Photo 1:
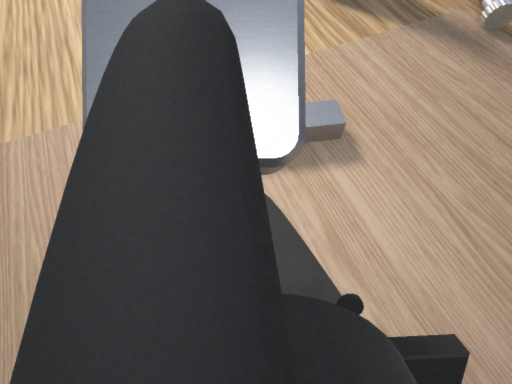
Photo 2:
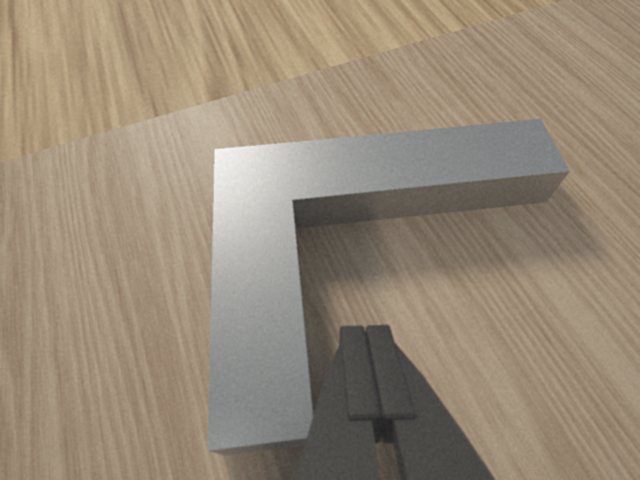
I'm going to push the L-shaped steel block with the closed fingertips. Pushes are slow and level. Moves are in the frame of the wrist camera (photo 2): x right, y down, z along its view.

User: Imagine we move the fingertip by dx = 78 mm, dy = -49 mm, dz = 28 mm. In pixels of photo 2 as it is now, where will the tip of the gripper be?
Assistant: (601, 161)

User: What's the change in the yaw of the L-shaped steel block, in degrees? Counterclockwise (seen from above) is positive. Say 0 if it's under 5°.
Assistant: 0

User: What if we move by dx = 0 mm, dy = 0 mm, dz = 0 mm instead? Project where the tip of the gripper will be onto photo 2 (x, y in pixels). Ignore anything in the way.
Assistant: (365, 336)

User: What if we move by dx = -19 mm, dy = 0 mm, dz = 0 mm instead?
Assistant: (290, 336)

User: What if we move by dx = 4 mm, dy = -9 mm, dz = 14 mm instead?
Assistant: (374, 293)
